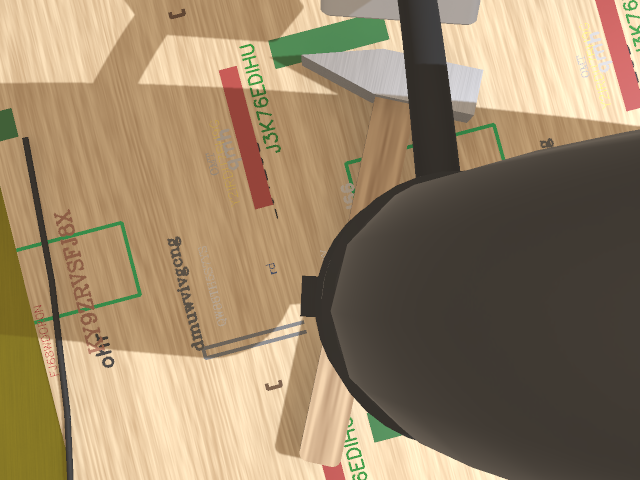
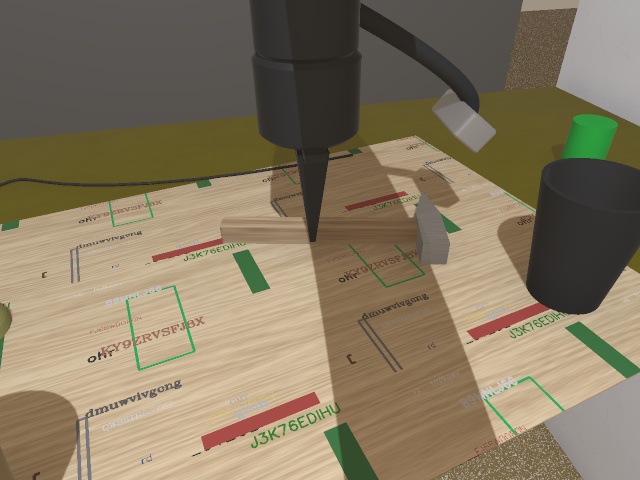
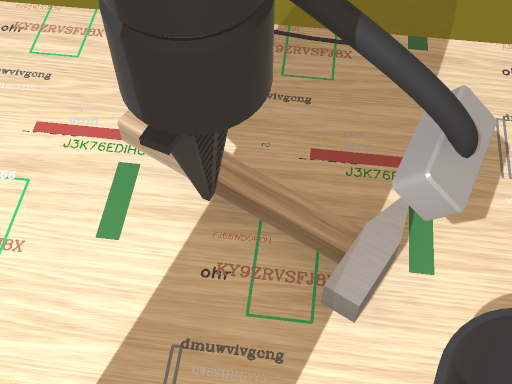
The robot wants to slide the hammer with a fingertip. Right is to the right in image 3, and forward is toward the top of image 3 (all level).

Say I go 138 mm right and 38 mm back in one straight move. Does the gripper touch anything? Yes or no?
Yes
